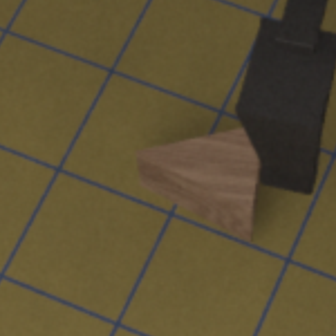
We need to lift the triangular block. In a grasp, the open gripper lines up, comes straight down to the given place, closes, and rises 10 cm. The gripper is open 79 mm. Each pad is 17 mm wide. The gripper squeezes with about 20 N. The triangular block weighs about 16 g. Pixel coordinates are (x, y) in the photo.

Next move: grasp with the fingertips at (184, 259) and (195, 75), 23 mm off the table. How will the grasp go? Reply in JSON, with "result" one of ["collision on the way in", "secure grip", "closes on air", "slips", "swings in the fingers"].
{"result": "secure grip"}
